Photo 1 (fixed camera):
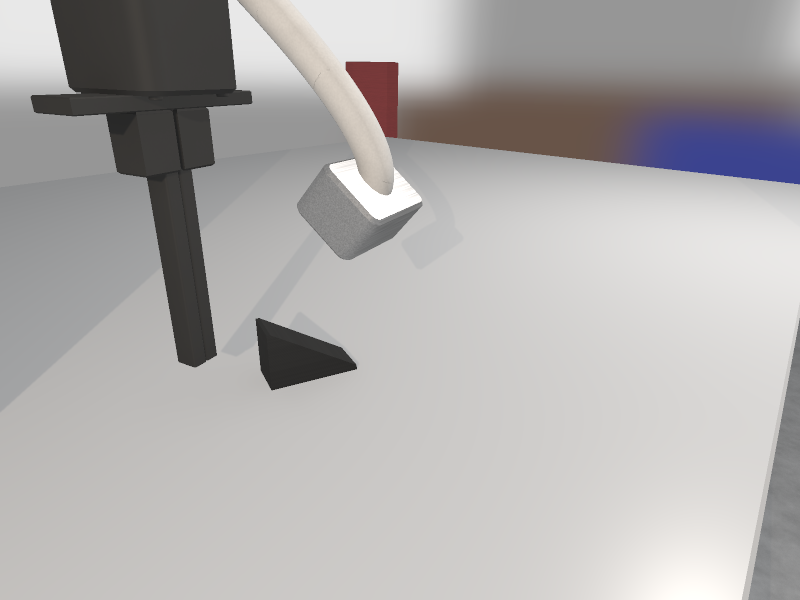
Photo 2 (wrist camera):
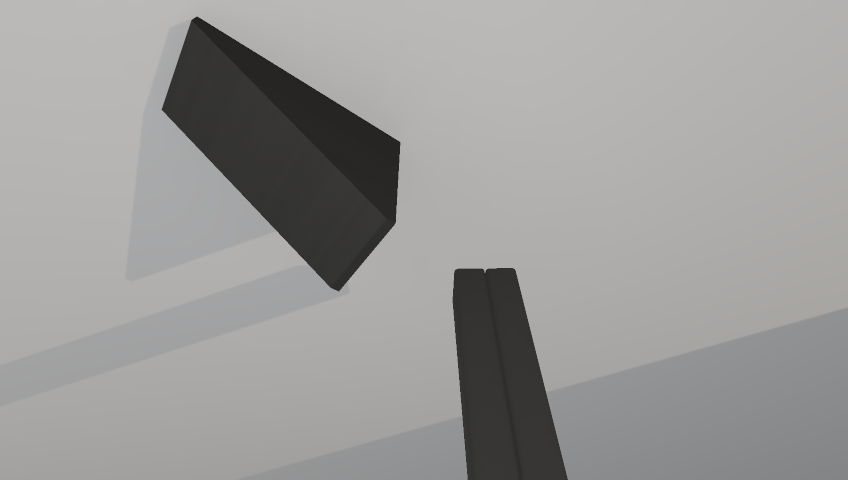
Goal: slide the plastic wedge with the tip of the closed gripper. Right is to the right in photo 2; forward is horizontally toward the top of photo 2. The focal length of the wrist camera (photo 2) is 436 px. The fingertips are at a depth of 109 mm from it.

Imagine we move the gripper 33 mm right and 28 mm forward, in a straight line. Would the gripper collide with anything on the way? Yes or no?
No

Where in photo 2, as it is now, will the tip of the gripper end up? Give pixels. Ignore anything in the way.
(651, 192)

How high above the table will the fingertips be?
22 mm
